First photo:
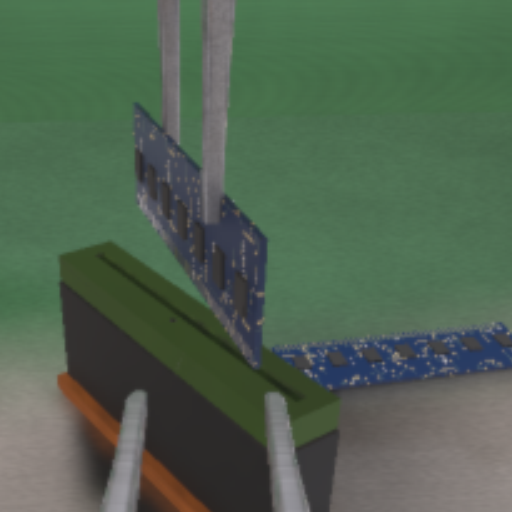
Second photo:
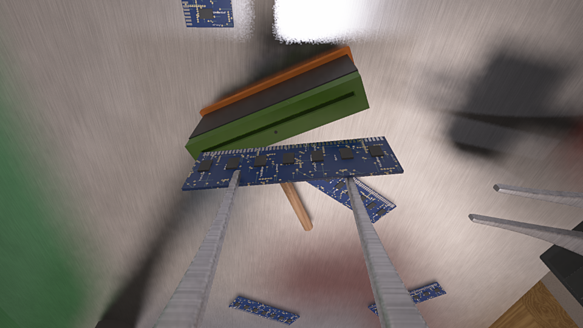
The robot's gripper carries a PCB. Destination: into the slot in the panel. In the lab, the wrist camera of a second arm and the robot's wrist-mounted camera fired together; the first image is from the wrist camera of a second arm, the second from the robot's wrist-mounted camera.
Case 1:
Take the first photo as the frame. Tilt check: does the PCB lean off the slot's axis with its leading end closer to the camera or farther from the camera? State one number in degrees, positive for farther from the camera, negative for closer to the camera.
0
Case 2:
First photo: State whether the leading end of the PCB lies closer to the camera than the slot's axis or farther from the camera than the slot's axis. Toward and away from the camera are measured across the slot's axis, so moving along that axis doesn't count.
closer
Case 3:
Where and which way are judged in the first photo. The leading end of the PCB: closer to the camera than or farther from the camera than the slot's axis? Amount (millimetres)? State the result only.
closer, 11 mm
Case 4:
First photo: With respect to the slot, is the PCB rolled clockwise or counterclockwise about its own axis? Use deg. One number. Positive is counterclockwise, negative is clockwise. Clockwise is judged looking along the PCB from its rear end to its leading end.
-17
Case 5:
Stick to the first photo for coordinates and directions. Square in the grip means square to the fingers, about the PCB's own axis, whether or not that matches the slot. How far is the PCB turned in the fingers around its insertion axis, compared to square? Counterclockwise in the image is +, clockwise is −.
6°
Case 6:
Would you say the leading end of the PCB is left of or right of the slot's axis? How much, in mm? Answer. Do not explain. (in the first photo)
0 mm
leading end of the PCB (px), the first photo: x=187, y=271
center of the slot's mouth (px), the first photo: x=186, y=316
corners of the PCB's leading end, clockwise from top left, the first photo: x=138, y=206, x=143, y=205, x=255, y=362, x=249, y=363
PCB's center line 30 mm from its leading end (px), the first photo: x=187, y=160
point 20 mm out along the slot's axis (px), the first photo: x=186, y=253
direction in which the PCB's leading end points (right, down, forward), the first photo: [-0.01, 0.83, 0.55]
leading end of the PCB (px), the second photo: x=290, y=145
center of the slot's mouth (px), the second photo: x=272, y=125
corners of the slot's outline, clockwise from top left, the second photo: x=203, y=150, x=350, y=93, x=351, y=97, x=205, y=153
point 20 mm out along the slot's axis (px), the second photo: x=270, y=142
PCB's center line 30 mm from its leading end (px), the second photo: x=289, y=180
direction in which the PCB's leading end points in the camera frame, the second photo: [0.01, -0.57, 0.82]
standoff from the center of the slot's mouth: 20 mm
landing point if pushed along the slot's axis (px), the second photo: x=290, y=128
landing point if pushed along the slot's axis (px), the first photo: x=187, y=336
